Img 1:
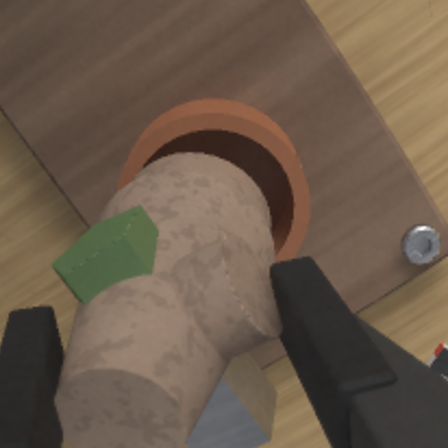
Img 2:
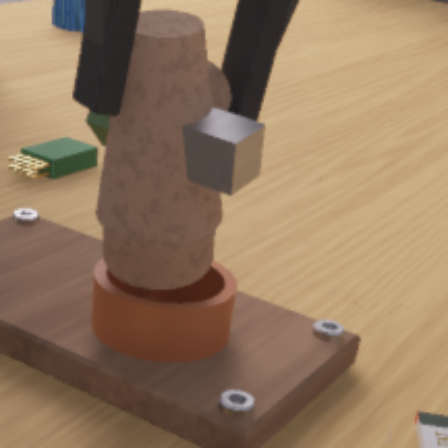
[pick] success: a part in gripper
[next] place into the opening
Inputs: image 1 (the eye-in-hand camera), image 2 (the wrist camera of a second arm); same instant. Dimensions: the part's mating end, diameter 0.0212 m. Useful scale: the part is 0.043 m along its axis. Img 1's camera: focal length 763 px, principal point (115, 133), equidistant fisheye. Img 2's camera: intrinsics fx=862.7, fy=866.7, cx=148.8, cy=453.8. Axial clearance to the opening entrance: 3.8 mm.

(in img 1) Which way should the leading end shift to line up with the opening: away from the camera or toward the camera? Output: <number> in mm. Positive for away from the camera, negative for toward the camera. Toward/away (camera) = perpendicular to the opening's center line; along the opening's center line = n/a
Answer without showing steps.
-0.6
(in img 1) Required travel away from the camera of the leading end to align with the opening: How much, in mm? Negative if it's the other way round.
-0.6
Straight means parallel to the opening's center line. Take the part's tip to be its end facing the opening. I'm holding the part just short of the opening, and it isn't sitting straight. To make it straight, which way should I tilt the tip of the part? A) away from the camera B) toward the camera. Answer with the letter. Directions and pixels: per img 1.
A
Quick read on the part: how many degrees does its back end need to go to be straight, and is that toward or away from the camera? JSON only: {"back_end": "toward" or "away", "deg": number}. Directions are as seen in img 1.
{"back_end": "toward", "deg": 7}
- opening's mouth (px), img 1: (212, 209)
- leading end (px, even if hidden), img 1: (195, 221)
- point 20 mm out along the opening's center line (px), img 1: (209, 262)
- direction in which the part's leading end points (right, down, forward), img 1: [0.25, -0.33, 0.91]
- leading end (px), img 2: (158, 259)
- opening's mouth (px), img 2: (165, 276)
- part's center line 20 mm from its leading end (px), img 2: (160, 161)
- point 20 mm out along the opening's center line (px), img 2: (177, 175)
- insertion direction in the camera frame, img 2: [-0.09, 0.81, 0.58]
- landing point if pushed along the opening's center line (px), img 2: (156, 278)
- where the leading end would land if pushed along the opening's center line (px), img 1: (196, 212)
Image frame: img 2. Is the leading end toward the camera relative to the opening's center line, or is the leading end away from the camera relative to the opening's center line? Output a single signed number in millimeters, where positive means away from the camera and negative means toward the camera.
-1.3
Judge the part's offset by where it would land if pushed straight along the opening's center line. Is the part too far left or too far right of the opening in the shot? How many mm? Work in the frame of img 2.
Left, 1.9 mm
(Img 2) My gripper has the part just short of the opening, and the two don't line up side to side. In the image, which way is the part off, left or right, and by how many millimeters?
Left, 1.9 mm
